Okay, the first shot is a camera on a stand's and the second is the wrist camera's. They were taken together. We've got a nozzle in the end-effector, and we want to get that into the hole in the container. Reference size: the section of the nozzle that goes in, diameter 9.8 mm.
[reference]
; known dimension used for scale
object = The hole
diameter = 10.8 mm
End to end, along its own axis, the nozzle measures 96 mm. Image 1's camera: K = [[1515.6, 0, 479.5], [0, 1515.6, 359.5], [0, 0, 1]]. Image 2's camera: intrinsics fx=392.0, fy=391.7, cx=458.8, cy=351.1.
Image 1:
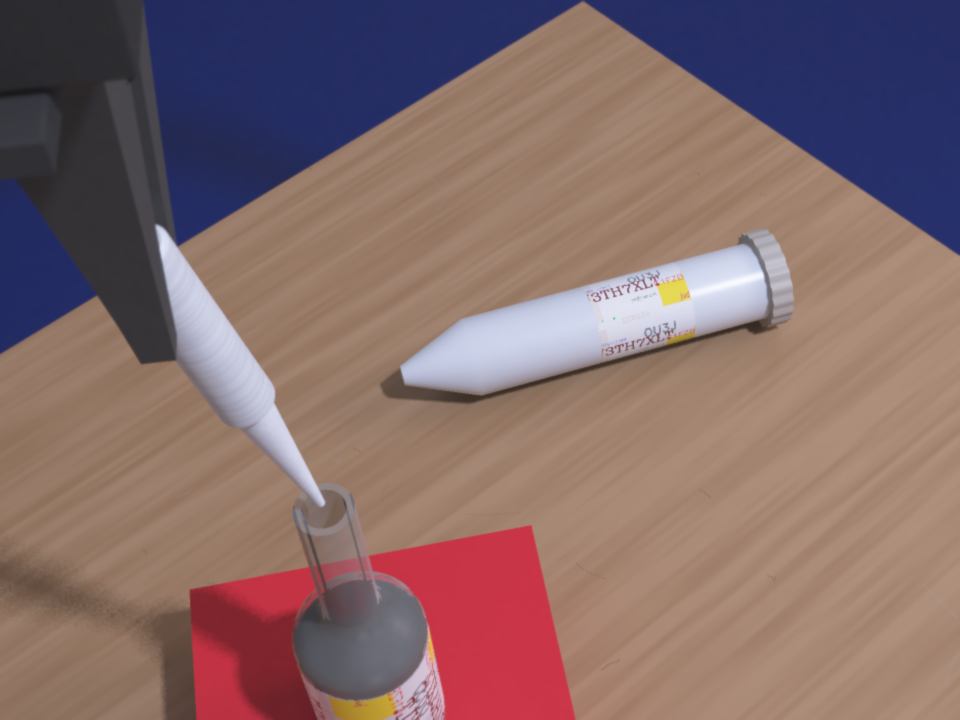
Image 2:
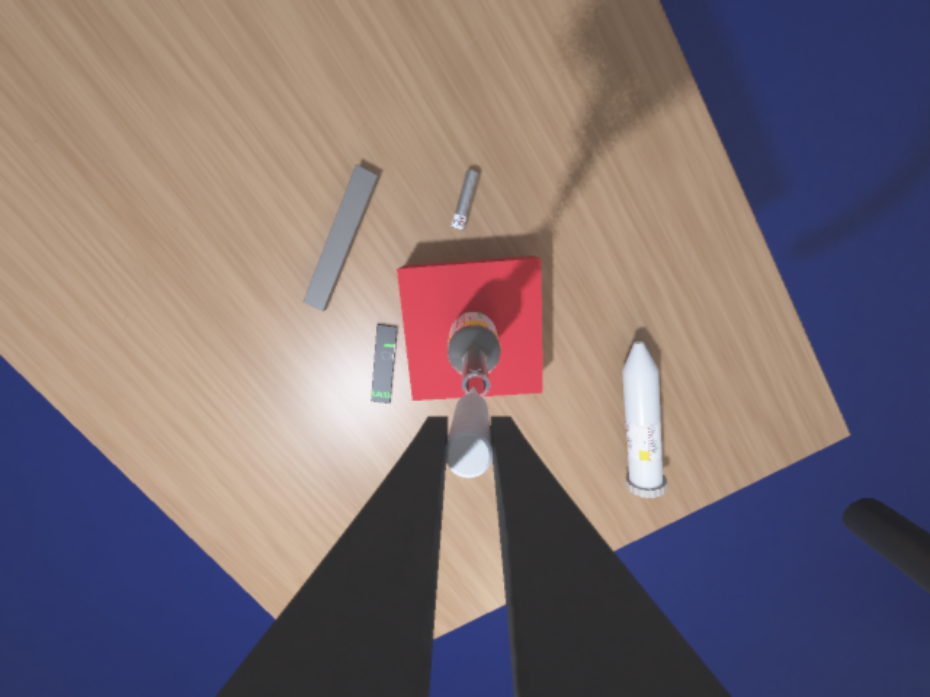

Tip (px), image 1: x=321, y=503
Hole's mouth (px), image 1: x=323, y=509
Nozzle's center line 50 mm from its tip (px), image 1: x=234, y=385
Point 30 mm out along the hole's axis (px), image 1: x=301, y=434
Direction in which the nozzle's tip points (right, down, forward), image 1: [0.27, 0.56, 0.78]
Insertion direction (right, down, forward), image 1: [0.08, 0.62, 0.78]
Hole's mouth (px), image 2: x=476, y=385
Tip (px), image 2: x=473, y=389
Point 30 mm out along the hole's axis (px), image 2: x=477, y=410
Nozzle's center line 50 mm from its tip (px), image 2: x=471, y=413
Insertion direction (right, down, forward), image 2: [0.02, -0.29, 0.96]
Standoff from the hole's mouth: 5 mm
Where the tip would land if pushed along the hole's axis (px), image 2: x=473, y=385
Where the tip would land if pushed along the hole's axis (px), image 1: x=324, y=514

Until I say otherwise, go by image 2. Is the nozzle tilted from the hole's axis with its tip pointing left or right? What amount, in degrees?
Right, 1.1 degrees

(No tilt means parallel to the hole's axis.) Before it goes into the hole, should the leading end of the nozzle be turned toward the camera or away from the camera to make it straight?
toward

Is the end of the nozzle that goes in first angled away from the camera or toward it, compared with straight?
away
